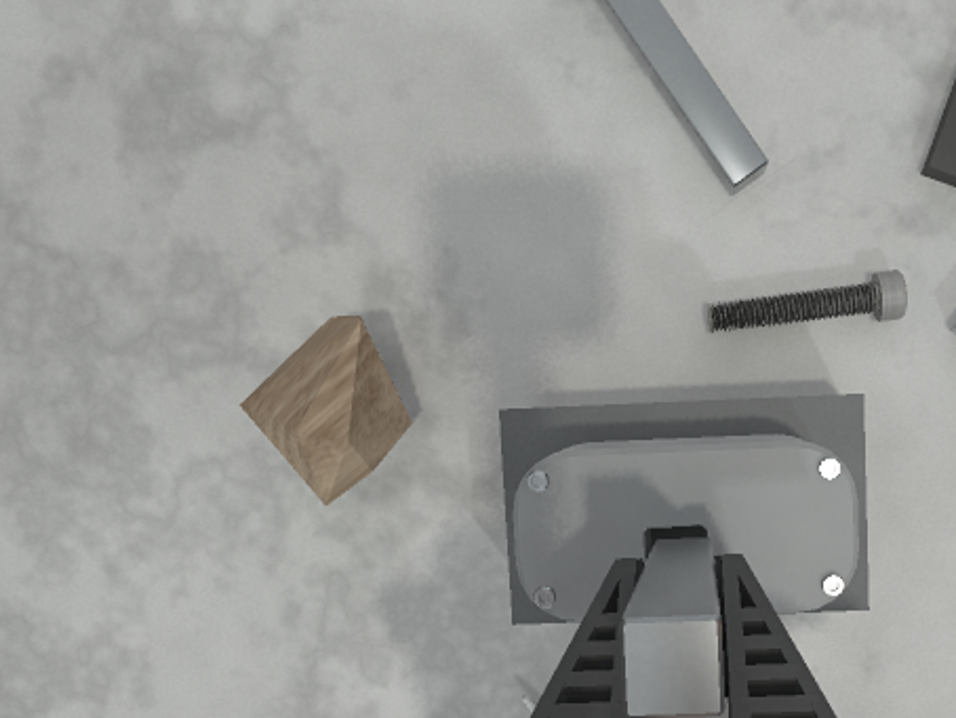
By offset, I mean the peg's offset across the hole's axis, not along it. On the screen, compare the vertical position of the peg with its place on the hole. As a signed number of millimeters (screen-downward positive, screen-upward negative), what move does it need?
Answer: -1.4 mm
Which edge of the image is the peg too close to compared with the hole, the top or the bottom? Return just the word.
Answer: bottom
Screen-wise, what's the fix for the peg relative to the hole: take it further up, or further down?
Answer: Take it further up on the screen.
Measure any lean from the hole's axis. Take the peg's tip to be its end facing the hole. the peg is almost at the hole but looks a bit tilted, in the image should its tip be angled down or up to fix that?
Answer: its tip should be angled up.
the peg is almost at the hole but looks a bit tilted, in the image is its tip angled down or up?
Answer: its tip is angled down.
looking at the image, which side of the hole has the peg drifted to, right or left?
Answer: right
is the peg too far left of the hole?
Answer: no
